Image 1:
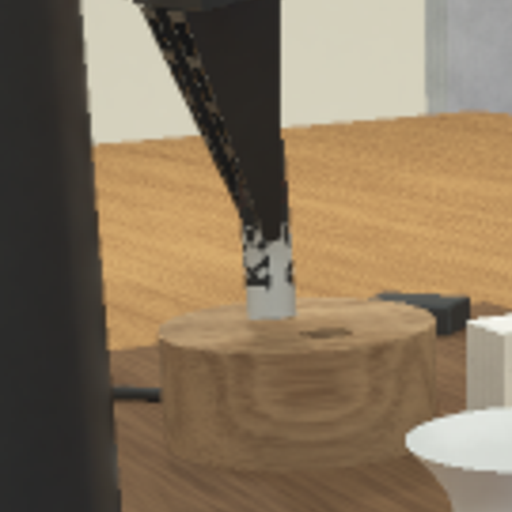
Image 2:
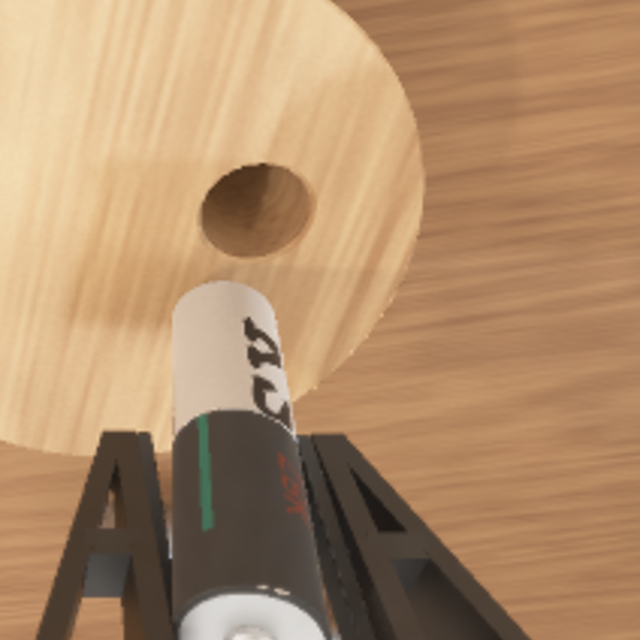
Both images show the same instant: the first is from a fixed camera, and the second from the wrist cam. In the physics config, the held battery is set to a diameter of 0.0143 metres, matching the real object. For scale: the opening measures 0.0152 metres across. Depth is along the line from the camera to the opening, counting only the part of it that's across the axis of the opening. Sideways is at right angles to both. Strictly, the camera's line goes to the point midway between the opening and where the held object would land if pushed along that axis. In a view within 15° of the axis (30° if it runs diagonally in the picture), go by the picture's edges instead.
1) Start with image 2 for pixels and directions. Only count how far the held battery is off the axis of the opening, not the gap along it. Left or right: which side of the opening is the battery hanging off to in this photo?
left

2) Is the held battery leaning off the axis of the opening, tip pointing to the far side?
Yes

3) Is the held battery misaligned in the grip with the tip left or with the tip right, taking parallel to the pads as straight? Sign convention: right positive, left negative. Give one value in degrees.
10

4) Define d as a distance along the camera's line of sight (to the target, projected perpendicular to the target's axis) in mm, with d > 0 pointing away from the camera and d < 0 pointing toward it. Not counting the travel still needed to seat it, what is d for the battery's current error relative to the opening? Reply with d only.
11.7

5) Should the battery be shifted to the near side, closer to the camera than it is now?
Yes
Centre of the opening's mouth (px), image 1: [326, 332]
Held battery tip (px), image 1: [272, 319]
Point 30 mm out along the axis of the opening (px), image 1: [322, 227]
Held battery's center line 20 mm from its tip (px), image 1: [267, 248]
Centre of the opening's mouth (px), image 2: [256, 214]
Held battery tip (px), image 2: [222, 322]
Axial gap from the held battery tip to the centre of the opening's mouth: 4.5 mm
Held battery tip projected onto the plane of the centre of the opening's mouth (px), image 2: [215, 303]
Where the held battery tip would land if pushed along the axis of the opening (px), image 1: [273, 334]

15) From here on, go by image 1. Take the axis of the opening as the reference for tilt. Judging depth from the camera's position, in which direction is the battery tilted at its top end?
Away from the camera's position

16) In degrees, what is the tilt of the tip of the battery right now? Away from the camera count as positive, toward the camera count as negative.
-10°
